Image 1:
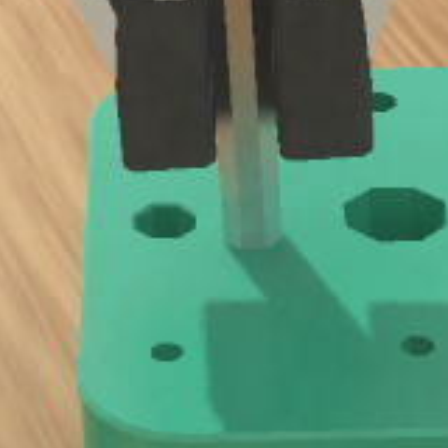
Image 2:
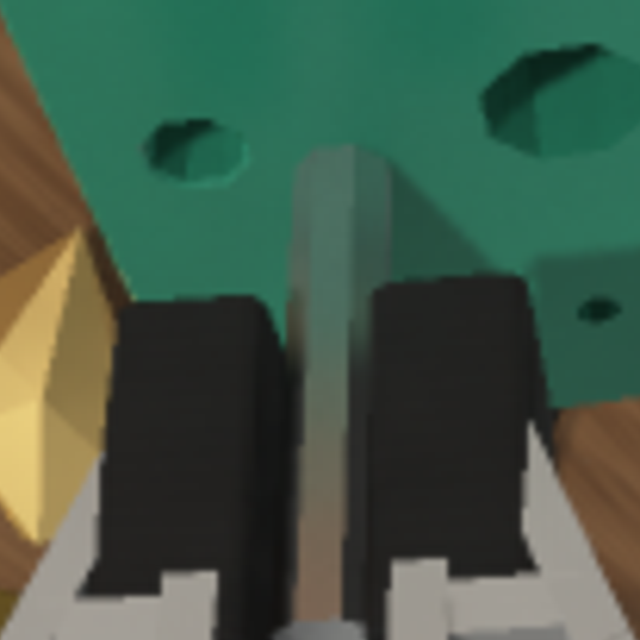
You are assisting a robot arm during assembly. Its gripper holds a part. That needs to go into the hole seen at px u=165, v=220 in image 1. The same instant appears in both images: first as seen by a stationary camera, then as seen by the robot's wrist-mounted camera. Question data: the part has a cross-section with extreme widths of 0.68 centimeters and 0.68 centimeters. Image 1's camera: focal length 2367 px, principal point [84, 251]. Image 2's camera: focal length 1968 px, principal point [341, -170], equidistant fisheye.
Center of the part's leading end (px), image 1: [252, 234]
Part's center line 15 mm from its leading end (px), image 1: [245, 120]
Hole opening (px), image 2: [195, 154]
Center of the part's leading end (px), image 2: [343, 175]
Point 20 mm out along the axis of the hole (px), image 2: [188, 393]
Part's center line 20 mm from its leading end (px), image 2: [336, 410]
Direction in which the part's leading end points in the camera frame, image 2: [0.03, -0.66, 0.75]
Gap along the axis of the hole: 0.0004 m
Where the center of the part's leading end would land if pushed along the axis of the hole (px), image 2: [343, 171]
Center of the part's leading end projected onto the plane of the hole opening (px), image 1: [252, 236]

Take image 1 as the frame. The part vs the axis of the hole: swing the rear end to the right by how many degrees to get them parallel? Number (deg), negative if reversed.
2.7

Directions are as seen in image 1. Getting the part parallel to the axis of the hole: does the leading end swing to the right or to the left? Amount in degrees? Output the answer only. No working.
2.7° left

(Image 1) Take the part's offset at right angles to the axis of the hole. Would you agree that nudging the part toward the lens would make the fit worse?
Yes

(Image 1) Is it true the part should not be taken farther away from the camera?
No
